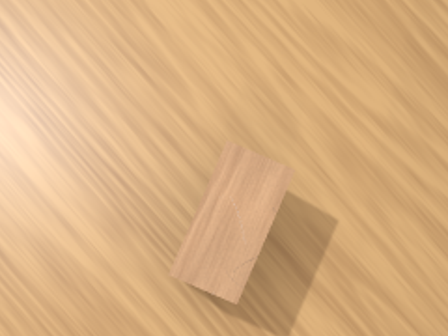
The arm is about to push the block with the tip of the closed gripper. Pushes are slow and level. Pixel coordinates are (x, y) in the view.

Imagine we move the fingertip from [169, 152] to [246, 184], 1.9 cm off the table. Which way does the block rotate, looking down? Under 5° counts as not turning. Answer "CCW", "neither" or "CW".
CW
